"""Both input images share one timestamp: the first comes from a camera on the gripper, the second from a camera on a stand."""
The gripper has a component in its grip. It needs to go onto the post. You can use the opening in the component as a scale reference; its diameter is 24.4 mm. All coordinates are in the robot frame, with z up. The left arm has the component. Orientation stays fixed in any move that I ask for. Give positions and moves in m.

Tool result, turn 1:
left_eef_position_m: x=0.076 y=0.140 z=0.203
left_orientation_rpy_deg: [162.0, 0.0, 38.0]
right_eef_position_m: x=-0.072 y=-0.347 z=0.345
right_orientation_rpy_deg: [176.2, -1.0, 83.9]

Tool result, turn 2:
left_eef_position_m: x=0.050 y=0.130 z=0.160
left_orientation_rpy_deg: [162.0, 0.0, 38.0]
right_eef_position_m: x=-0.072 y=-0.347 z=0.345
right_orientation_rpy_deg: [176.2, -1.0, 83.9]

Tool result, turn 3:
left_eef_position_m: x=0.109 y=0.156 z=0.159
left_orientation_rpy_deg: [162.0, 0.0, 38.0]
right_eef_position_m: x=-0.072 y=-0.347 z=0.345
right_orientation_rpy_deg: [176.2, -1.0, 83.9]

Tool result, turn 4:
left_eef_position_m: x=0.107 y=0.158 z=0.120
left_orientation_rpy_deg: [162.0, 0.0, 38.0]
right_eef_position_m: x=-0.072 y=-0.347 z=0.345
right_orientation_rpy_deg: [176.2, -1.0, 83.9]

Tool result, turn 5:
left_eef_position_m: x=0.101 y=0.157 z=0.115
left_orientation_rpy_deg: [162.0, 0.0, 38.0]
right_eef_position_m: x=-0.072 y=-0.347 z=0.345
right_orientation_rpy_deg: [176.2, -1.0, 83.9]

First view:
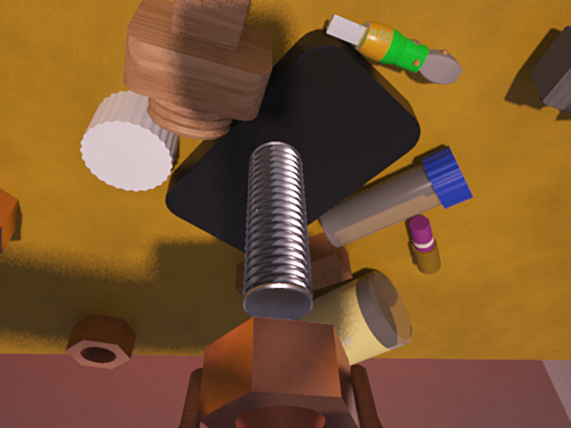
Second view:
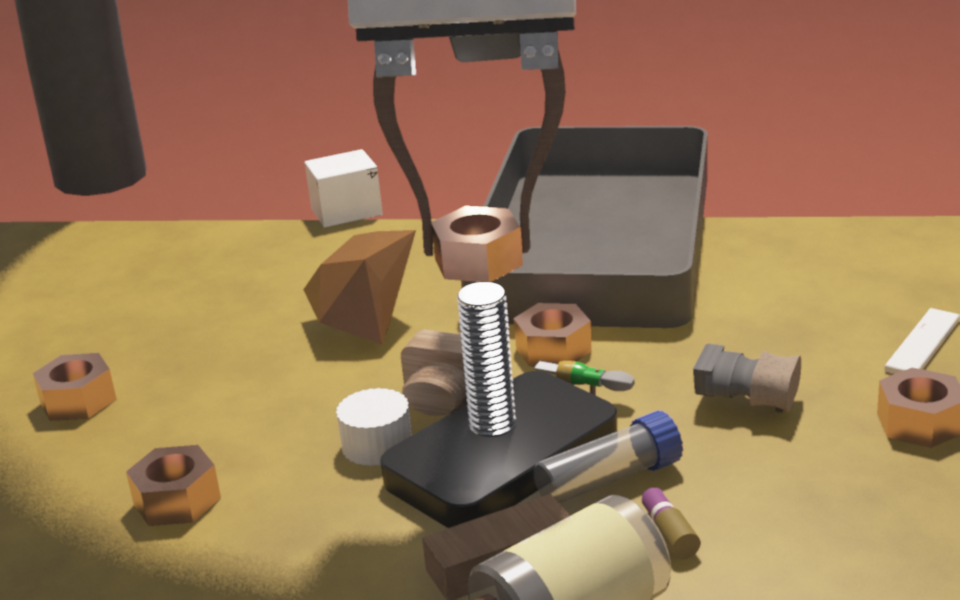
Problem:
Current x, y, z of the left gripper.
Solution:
x=0.101 y=0.157 z=0.115

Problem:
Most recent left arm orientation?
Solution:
[162.0, 0.0, 38.0]

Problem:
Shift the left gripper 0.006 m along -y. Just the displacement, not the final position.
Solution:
x=0.000 y=-0.006 z=0.000

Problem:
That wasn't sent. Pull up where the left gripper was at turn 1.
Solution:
x=0.076 y=0.140 z=0.203
